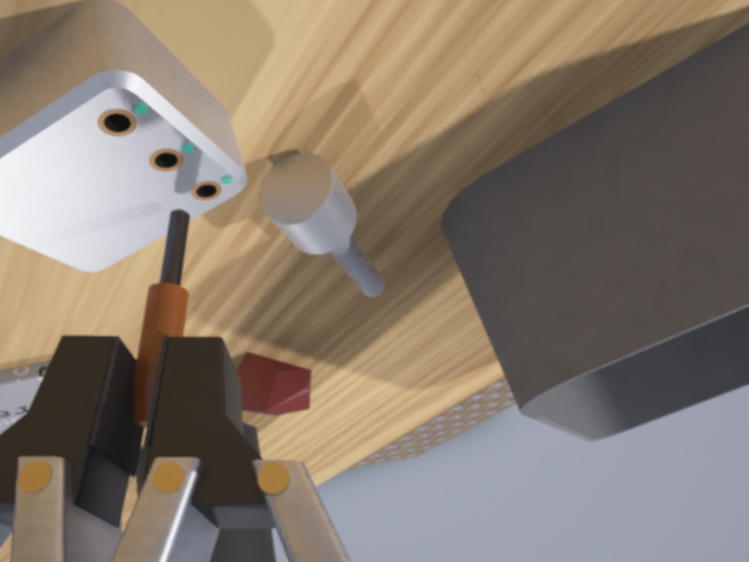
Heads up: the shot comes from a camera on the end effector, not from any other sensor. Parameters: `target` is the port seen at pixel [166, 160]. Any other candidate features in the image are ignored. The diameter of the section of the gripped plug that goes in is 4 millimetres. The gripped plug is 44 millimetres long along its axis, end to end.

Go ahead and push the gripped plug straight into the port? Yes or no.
No. Swing the gripped plug's tail end 17 deg right and 4 deg towards the camera, pivoting on its leading end. Move the gripped plug 0.5 mm left and 12.1 mm towards the camera. Then push it straight in.
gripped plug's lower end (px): (180, 212)
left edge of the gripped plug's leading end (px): (173, 212)
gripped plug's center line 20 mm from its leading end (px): (167, 301)
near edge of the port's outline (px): (164, 152)
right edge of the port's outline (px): (178, 158)
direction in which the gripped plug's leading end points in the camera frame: [0.00, -0.92, 0.39]
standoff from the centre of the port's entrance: 3.2 mm
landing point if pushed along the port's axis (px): (177, 200)
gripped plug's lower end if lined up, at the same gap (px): (169, 173)
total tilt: 17 deg
